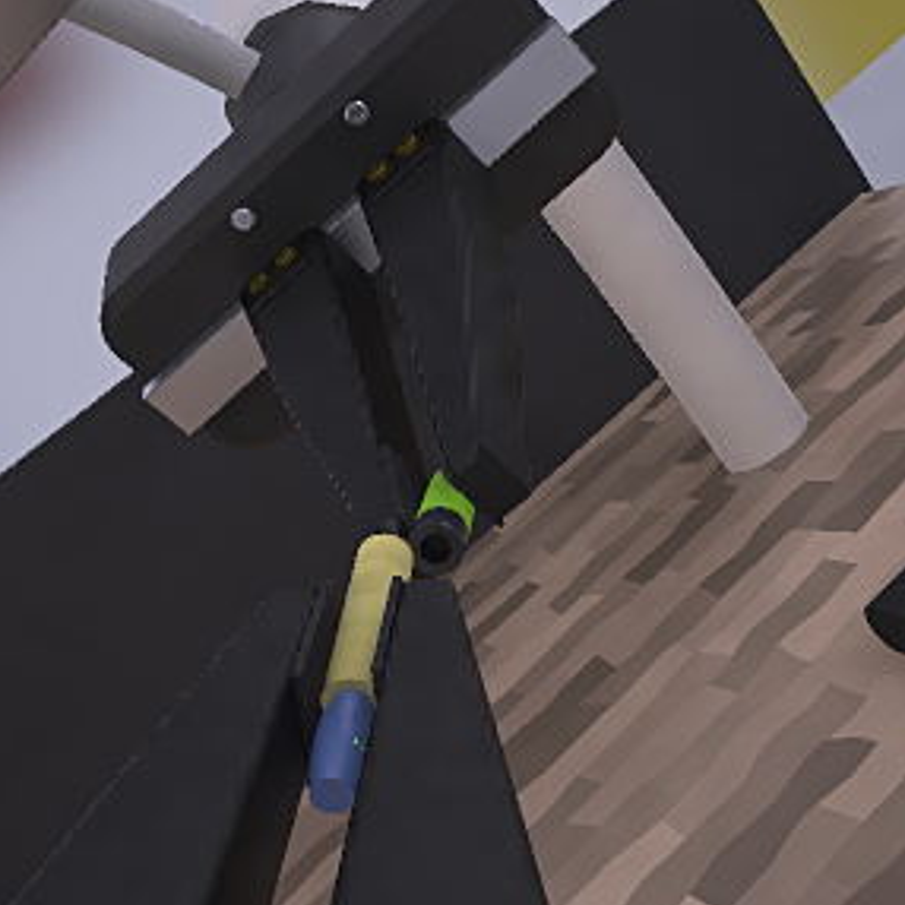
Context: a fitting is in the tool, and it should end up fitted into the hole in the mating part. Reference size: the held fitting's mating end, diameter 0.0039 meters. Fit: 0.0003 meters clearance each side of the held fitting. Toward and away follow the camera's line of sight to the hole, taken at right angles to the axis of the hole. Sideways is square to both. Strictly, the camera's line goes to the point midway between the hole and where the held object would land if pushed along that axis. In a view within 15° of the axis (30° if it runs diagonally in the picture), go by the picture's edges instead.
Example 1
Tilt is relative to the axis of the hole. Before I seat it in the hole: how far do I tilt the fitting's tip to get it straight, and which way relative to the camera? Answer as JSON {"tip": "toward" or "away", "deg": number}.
{"tip": "away", "deg": 14.0}

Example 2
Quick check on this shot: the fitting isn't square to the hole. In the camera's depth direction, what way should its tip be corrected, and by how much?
Away from the camera, 14.0°

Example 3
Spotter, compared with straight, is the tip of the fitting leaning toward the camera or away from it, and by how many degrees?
Toward the camera, 14.0°

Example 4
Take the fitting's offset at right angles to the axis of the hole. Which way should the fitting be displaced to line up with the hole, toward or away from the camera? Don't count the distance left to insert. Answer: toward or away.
away

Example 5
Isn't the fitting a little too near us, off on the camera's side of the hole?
Yes

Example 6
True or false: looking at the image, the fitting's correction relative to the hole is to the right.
True
